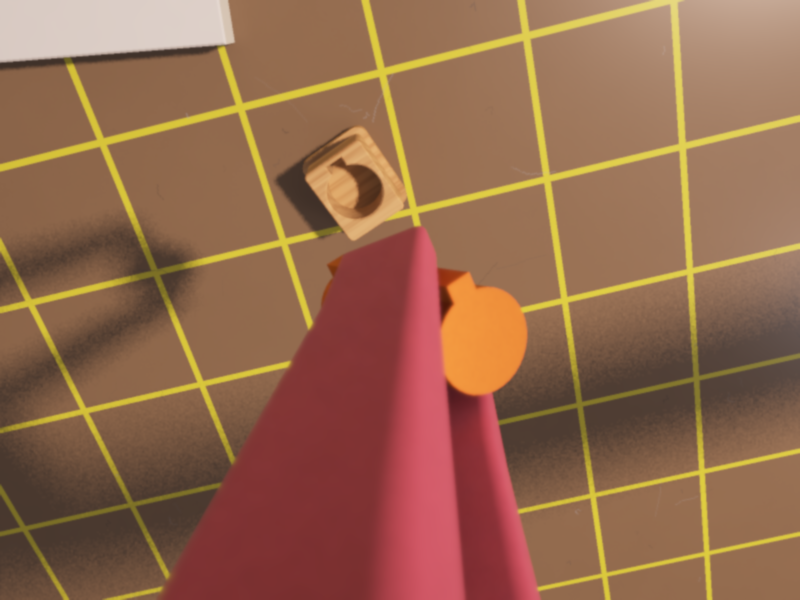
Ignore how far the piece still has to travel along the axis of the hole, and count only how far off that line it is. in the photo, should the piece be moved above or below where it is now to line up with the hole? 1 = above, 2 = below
1

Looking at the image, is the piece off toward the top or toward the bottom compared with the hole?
It's off toward the bottom of the image.

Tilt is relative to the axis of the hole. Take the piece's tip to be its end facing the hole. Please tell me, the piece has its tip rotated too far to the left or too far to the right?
Too far to the left.

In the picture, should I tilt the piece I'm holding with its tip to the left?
No

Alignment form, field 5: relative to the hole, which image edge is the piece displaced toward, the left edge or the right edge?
Right edge

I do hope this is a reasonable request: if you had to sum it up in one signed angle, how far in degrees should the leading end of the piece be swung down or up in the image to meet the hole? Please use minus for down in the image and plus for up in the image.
+13°

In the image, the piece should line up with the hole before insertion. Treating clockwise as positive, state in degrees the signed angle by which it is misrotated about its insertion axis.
+11°
